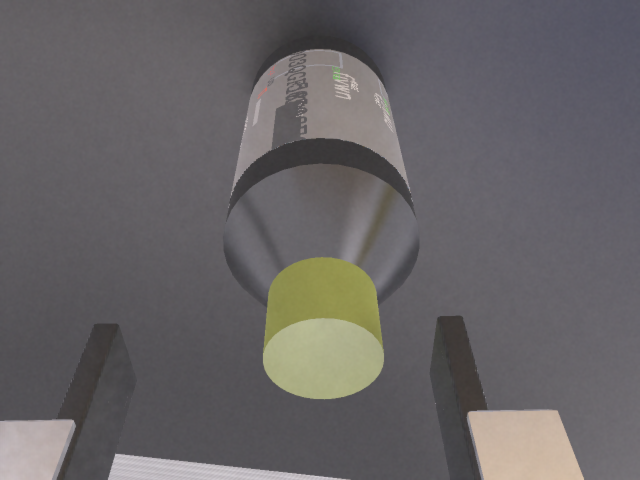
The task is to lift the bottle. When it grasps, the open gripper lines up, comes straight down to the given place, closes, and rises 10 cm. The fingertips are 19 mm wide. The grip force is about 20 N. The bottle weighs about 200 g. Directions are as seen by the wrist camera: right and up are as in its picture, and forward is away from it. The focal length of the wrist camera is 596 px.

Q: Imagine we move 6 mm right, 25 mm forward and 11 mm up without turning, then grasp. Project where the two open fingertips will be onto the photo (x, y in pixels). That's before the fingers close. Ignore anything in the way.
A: (181, 292) and (436, 286)

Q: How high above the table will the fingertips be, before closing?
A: 116 mm

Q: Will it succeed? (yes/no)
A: yes

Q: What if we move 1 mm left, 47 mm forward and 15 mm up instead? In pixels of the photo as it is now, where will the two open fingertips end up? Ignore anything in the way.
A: (176, 272) and (400, 267)

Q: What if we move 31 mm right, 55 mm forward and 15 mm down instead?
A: (285, 369) and (499, 364)
